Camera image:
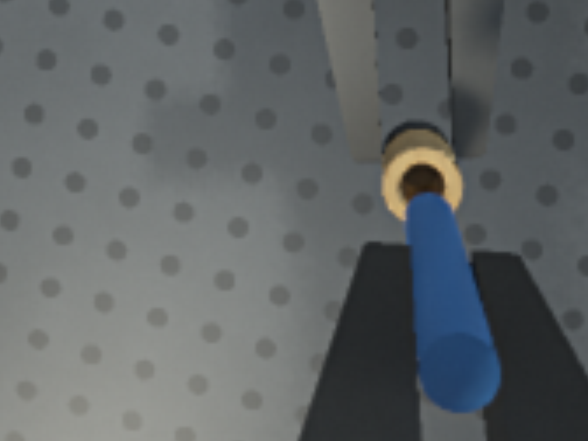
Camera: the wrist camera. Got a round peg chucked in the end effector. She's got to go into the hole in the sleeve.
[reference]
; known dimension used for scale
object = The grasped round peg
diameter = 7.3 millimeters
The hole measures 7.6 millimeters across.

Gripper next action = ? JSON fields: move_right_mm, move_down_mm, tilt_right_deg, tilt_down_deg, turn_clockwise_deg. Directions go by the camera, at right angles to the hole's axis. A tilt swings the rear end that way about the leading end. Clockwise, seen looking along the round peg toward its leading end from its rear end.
{"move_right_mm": 0.0, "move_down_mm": 0.0, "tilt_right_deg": 0, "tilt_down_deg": 0, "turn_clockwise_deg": 0}

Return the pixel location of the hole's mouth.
[422, 186]

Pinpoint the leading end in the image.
[429, 218]

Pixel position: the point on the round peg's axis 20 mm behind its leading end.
[438, 267]

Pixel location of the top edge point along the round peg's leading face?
[429, 193]

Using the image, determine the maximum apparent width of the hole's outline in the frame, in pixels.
46 px

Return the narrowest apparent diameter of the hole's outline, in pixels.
45 px

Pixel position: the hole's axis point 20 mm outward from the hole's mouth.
[430, 223]

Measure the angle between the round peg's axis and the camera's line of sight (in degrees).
17°

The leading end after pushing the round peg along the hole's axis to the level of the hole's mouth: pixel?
[422, 186]
